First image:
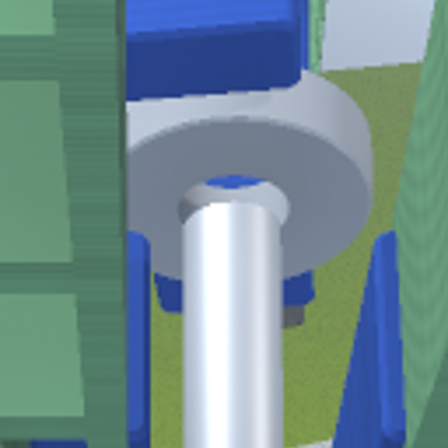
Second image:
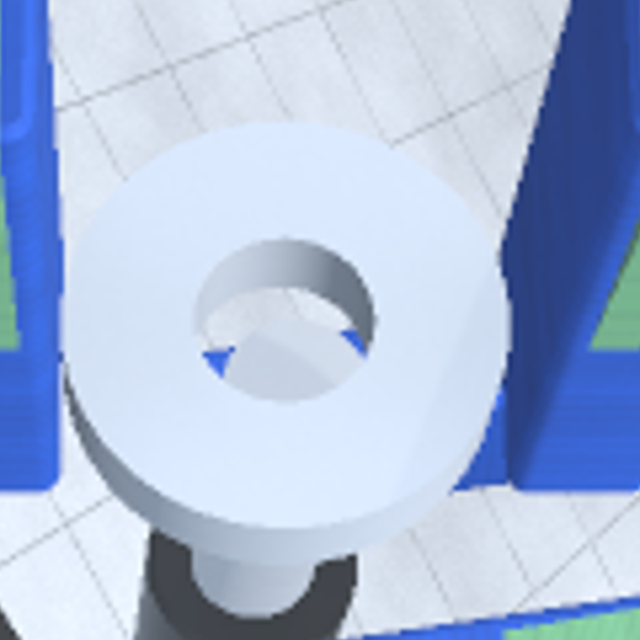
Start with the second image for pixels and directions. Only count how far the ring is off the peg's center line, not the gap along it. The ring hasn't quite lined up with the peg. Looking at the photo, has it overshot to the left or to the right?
It has overshot to the left.
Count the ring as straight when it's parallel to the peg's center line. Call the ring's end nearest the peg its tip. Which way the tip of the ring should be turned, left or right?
It should be turned to the left.
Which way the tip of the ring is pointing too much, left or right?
It points too much to the right.
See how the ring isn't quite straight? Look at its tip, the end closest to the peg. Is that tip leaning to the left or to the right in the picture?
Right
